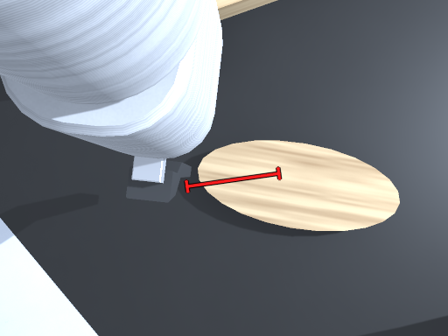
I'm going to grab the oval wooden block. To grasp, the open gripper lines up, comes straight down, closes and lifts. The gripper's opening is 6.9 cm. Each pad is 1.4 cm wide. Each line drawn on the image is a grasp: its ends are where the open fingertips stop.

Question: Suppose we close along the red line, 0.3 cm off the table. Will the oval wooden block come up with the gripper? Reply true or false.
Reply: false
